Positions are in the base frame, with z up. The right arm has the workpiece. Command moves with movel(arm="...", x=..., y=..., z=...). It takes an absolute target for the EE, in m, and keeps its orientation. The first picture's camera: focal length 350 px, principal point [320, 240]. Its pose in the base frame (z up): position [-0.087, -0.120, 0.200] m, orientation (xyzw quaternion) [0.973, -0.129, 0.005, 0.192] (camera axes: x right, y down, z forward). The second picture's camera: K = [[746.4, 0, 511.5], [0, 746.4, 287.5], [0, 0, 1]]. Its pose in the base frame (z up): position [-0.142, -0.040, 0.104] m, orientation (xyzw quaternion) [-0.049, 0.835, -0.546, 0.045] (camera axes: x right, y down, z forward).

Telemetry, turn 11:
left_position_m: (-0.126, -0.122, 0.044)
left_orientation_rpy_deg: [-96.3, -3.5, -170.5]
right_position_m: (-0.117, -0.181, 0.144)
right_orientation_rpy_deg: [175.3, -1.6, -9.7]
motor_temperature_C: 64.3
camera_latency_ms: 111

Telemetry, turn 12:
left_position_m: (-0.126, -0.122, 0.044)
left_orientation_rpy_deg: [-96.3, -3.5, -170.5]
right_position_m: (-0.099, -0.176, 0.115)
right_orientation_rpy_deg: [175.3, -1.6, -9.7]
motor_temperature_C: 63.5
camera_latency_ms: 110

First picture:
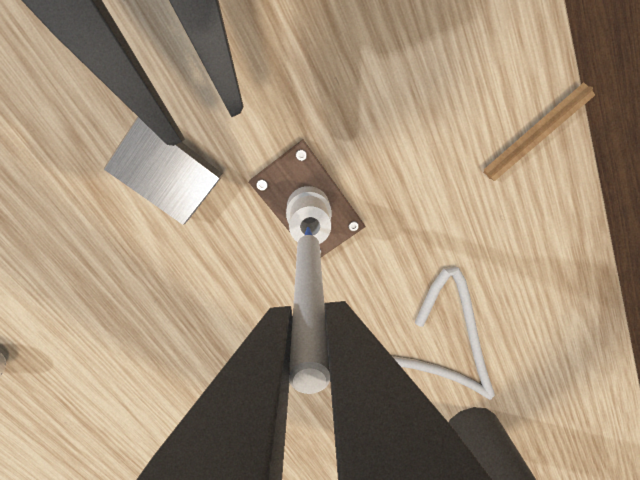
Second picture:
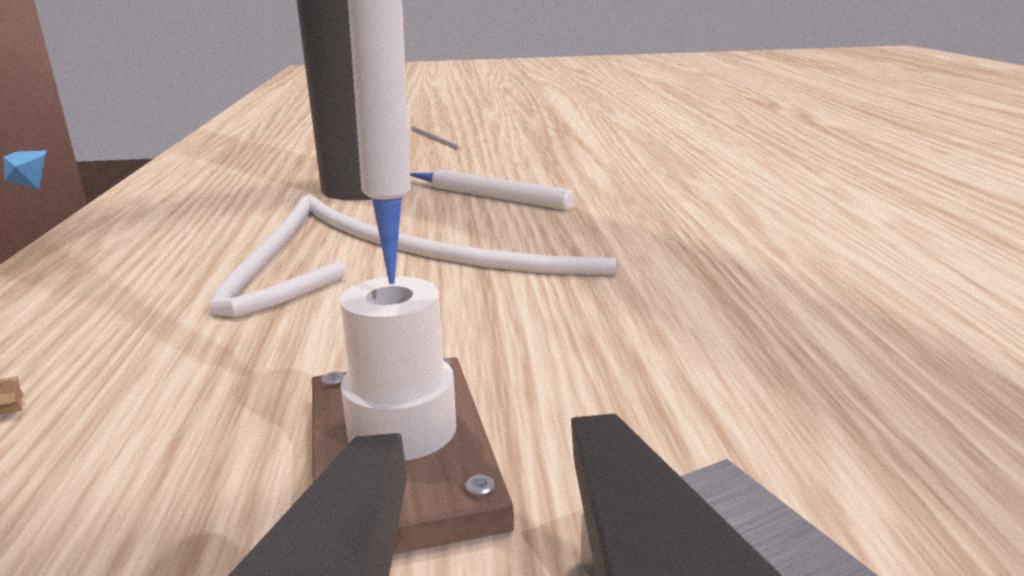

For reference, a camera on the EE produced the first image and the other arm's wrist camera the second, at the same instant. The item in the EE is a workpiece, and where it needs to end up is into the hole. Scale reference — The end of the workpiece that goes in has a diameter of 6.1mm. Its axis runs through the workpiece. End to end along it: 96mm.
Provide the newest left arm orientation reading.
[-96.3, -3.5, -170.5]

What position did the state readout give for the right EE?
(-0.099, -0.176, 0.115)

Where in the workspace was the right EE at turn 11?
(-0.117, -0.181, 0.144)
